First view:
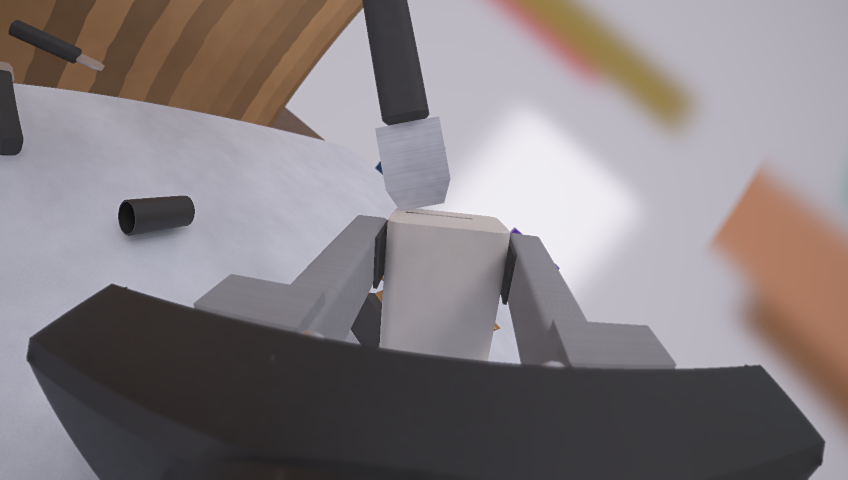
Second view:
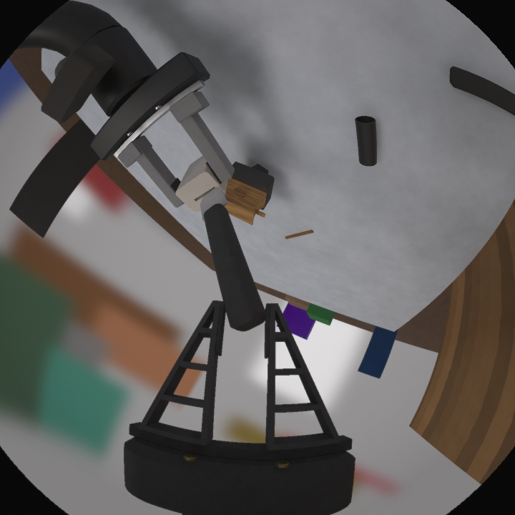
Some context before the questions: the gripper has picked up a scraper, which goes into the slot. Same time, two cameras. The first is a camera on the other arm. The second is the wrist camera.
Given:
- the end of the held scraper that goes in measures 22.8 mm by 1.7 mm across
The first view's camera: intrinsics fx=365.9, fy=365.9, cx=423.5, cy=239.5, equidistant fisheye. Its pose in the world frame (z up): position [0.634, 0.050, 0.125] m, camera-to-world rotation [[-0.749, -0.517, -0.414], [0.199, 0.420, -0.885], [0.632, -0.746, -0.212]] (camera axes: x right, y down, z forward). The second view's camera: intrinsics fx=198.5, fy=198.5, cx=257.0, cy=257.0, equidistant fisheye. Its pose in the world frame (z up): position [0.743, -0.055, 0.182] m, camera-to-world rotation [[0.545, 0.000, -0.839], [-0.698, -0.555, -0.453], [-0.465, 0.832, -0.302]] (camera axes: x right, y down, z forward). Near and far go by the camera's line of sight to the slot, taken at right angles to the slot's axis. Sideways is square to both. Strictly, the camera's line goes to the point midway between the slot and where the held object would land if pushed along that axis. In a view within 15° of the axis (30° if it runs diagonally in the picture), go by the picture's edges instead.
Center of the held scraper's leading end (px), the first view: (422, 207)
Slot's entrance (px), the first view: (439, 215)
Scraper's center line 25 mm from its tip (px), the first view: (409, 137)
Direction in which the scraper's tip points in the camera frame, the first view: [0.17, 0.98, 0.12]
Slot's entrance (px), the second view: (204, 194)
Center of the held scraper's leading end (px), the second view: (209, 192)
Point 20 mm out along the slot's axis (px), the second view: (200, 208)
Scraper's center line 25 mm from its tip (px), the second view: (214, 208)
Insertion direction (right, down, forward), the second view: [-0.03, -0.79, 0.61]
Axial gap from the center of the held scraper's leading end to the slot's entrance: 2 mm
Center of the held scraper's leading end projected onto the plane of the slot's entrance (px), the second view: (210, 190)
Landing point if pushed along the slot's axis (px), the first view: (421, 213)
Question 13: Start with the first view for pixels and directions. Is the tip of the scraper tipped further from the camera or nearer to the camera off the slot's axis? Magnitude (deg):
6° nearer
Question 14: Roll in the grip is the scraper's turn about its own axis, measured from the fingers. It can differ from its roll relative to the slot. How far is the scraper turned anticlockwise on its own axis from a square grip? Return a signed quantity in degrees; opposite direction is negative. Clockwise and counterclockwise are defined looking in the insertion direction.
32
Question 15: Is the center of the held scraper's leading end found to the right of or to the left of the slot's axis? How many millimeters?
6 mm left
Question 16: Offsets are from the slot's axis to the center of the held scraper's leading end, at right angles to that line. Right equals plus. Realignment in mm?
6 mm
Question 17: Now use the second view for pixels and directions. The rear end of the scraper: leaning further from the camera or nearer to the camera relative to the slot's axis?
Nearer
